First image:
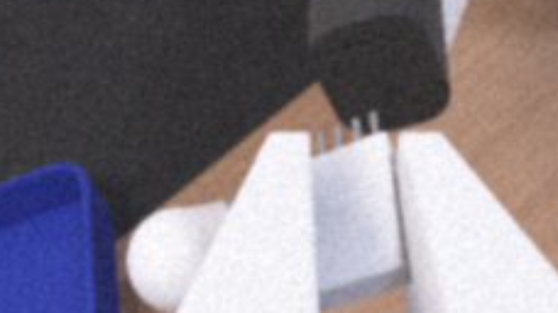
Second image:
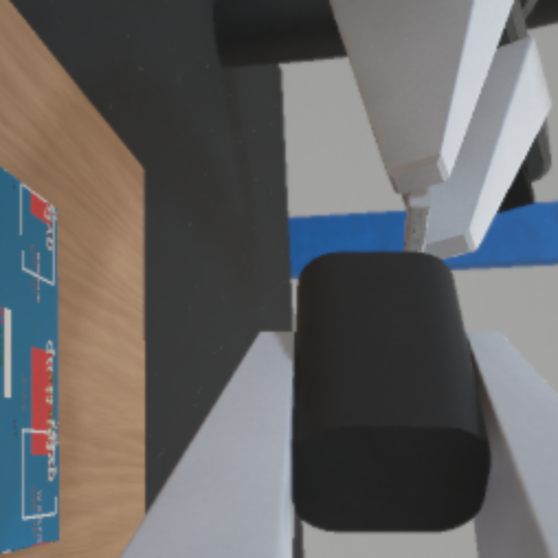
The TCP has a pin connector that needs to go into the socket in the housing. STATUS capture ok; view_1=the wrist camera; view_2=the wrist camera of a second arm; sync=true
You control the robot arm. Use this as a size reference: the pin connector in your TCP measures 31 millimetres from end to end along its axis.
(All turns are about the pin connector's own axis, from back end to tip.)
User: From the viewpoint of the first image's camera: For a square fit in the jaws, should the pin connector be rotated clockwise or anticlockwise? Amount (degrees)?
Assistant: clockwise, 25°

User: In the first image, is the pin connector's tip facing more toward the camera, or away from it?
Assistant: away
